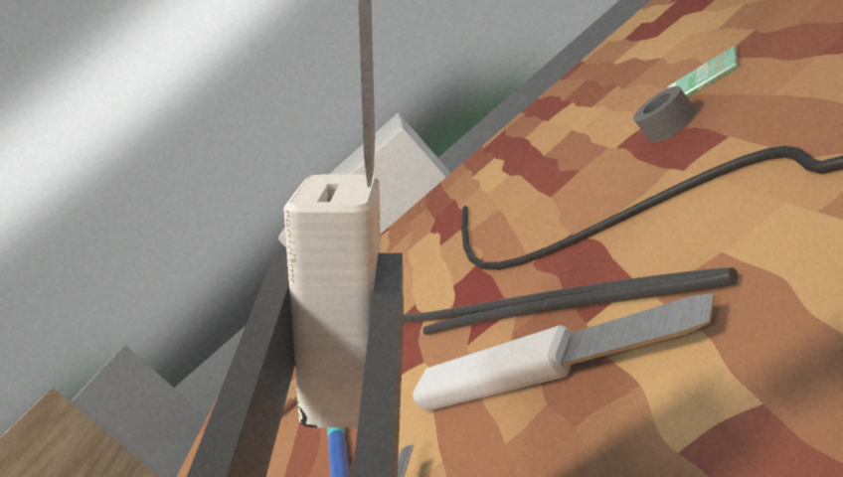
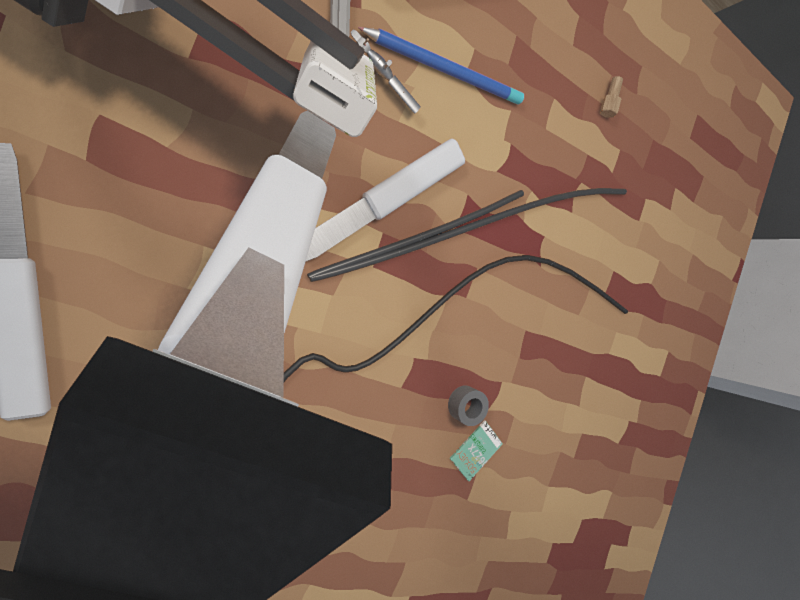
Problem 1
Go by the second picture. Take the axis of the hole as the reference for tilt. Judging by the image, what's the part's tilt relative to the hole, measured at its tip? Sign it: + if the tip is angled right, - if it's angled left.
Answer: 5°
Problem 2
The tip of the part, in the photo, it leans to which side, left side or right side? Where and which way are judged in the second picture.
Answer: right
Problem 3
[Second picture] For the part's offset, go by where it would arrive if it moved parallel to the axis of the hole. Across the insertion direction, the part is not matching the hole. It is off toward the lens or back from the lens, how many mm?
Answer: Back from the lens, 10 mm.
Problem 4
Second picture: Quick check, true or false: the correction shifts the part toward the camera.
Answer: True
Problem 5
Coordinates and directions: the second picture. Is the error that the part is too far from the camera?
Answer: Yes
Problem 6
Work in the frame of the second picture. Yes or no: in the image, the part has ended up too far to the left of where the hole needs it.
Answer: Yes
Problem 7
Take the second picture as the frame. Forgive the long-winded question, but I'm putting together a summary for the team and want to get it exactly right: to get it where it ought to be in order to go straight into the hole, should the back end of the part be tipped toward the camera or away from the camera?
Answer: Away
